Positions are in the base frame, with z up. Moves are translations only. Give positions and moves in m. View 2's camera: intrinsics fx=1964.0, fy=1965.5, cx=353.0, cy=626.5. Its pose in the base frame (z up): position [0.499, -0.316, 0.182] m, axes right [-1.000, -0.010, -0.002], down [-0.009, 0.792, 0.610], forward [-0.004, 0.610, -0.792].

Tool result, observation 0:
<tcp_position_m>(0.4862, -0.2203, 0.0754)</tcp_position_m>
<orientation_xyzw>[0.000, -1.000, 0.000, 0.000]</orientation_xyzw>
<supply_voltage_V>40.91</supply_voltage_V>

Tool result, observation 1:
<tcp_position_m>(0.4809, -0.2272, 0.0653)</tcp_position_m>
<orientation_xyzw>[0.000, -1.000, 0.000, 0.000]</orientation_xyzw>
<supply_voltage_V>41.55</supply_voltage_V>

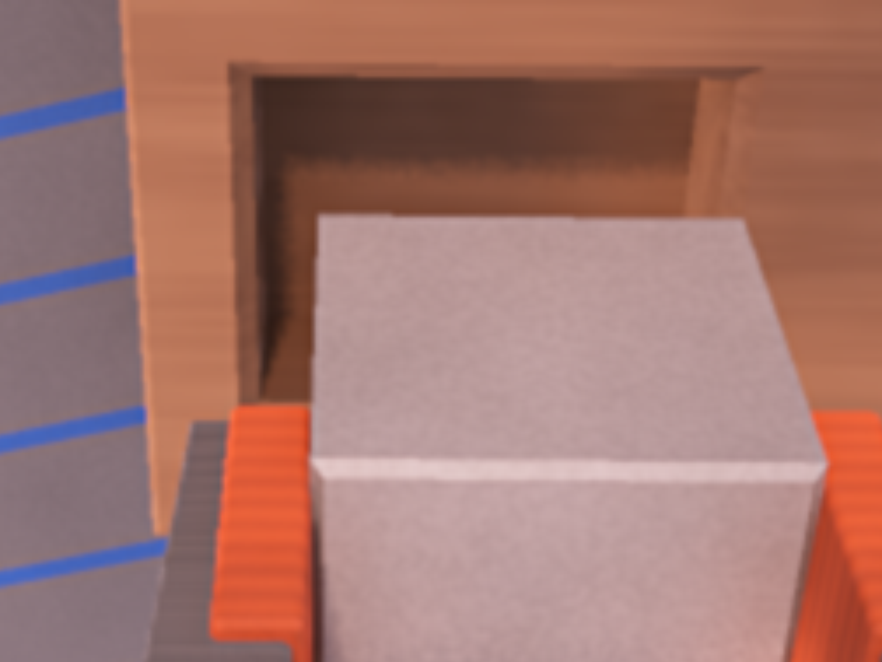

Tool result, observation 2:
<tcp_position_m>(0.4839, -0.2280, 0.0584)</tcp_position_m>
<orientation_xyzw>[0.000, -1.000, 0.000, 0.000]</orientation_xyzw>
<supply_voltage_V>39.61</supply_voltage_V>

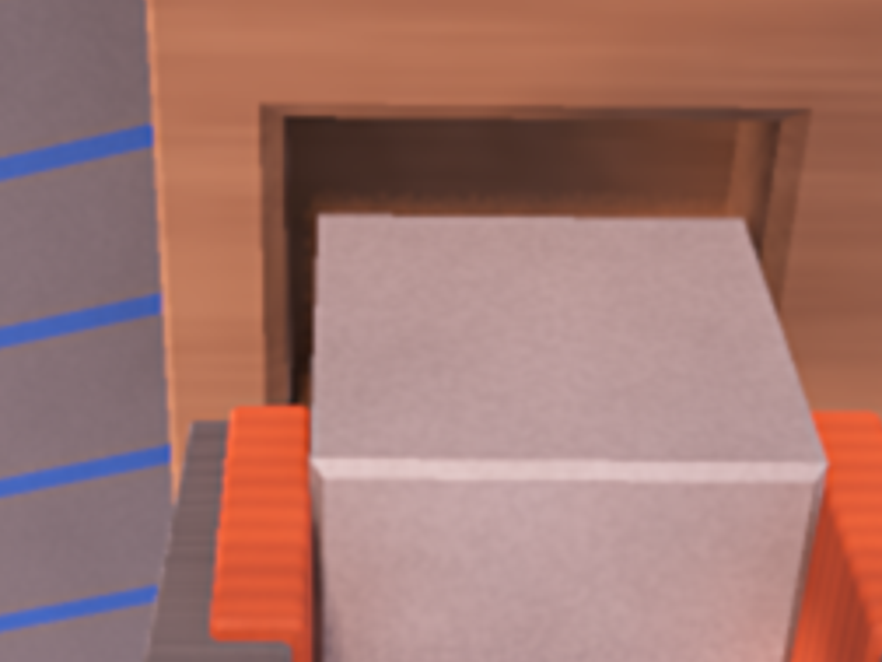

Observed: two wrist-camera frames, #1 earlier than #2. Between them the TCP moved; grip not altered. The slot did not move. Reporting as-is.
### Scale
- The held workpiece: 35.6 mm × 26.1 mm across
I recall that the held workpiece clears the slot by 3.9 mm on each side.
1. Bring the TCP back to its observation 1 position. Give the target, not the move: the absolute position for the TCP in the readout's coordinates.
(0.4809, -0.2272, 0.0653)
